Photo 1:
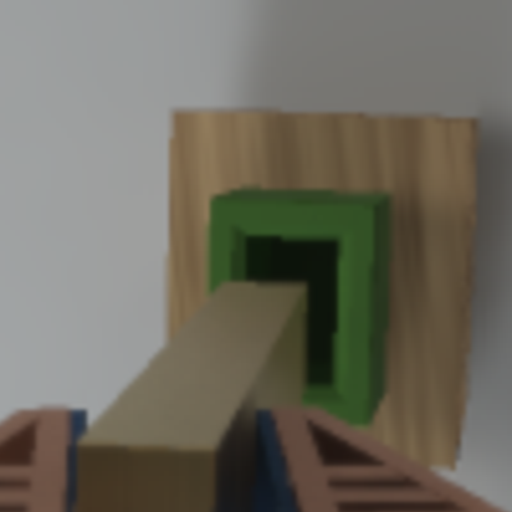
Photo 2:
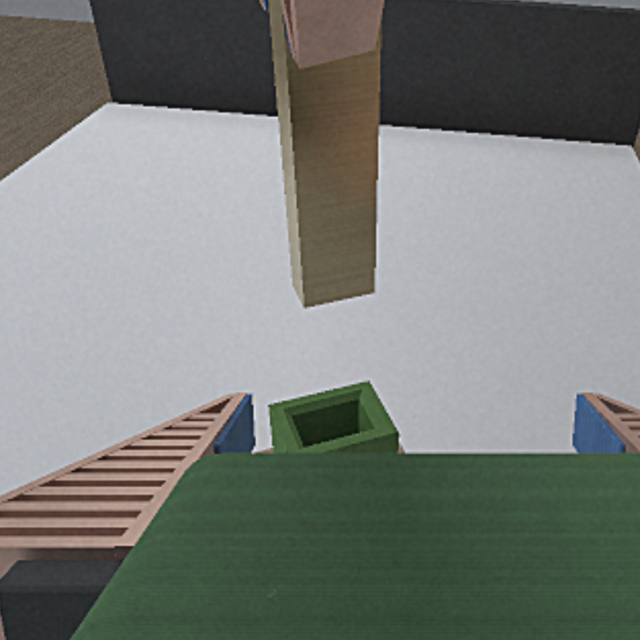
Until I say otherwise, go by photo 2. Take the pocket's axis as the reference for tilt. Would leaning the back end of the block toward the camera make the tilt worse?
Yes

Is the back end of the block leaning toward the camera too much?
Yes

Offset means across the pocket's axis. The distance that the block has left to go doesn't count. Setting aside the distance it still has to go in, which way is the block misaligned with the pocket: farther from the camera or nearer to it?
Nearer
